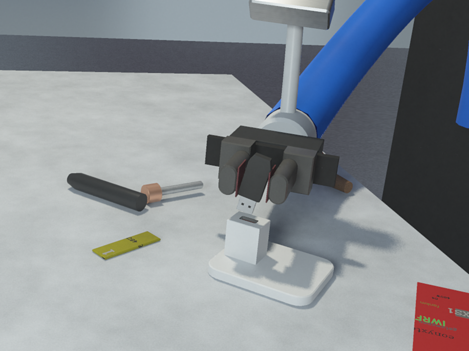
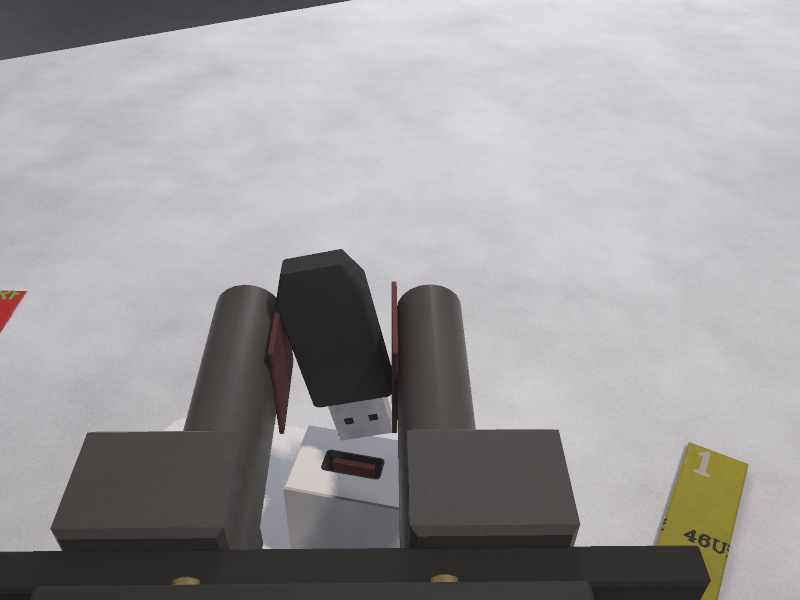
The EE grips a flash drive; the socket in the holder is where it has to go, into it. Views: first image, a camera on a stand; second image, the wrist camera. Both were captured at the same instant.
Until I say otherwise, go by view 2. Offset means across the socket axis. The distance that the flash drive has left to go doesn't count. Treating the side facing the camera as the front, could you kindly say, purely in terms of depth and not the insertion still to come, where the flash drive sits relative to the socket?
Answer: Behind it

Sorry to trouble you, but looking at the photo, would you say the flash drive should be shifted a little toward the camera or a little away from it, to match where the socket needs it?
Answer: toward

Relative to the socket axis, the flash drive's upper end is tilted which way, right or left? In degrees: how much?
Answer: Left, 13 degrees

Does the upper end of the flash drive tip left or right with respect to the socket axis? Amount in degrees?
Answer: Left, 13 degrees

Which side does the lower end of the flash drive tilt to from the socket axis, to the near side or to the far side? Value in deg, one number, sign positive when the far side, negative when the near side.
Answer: -3

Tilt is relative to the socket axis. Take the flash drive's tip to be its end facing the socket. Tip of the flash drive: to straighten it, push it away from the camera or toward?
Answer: Away

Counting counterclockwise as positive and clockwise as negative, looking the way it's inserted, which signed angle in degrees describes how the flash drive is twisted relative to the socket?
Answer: 13°
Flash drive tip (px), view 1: [244, 210]
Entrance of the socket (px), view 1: [248, 219]
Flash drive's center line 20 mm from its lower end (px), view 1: [252, 187]
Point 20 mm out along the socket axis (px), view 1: [251, 194]
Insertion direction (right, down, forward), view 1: [-0.08, 0.93, 0.36]
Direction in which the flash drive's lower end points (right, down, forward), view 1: [-0.28, 0.86, 0.44]
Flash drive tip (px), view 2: [367, 429]
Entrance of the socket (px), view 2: [353, 464]
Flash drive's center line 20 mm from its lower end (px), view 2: [345, 362]
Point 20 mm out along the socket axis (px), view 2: [350, 401]
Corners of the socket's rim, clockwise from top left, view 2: [328, 450], [383, 460], [378, 478], [322, 468]
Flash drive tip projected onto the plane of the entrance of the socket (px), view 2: [367, 453]
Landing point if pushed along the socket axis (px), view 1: [243, 220]

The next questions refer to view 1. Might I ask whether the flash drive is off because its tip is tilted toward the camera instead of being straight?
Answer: No

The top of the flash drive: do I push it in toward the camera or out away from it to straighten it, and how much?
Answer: Out away from the camera, 5 degrees
